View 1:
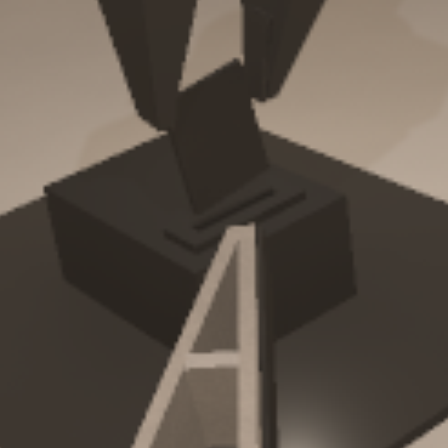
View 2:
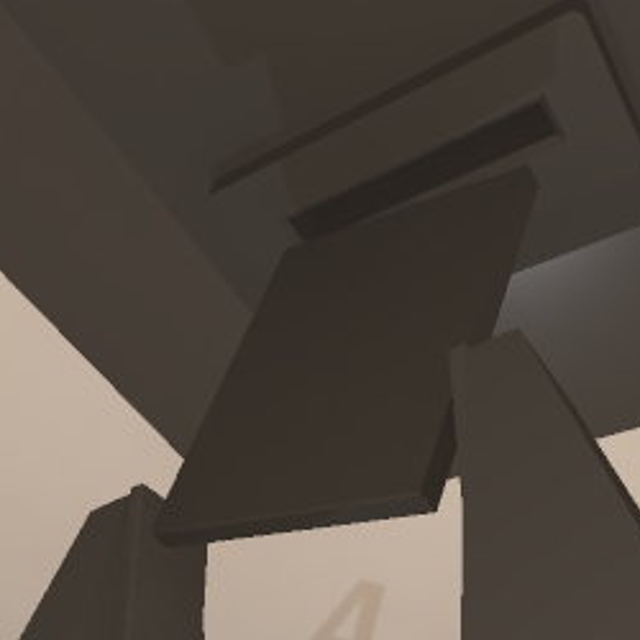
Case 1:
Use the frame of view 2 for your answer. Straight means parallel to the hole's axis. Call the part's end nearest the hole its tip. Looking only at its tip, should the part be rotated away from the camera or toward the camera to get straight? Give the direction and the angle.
Away from the camera, 6°

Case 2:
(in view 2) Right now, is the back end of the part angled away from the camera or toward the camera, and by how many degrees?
Away from the camera, 6 degrees

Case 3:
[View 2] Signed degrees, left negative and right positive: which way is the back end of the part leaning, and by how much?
-6°

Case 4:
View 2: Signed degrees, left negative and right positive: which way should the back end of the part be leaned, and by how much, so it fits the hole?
+6°
